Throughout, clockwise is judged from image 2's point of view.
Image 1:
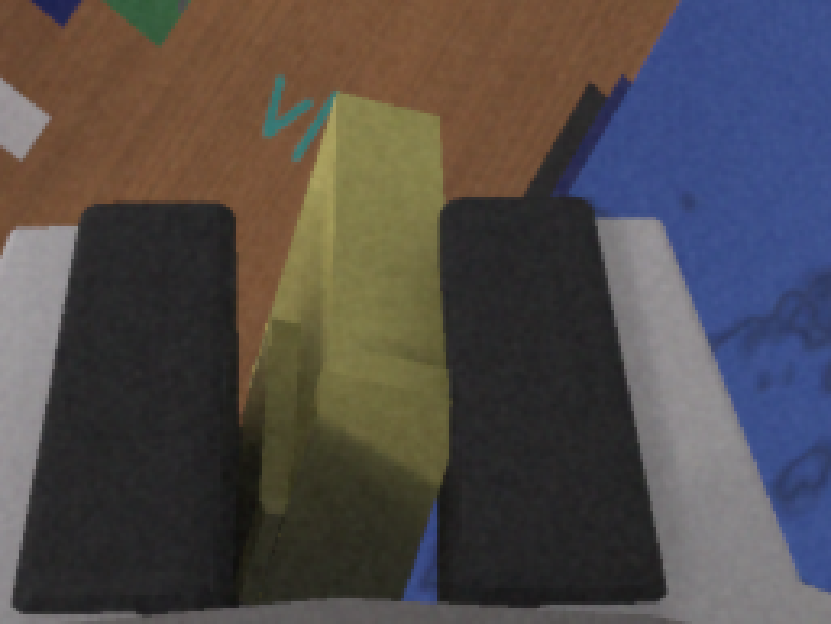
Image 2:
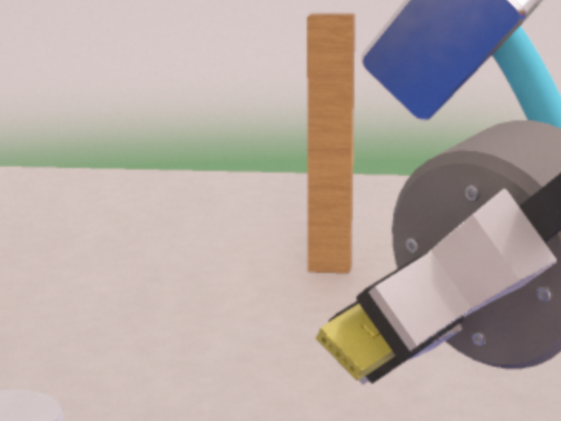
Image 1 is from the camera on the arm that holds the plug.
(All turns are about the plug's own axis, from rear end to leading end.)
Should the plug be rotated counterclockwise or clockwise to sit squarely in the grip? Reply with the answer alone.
Clockwise
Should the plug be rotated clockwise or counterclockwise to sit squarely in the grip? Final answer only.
Clockwise
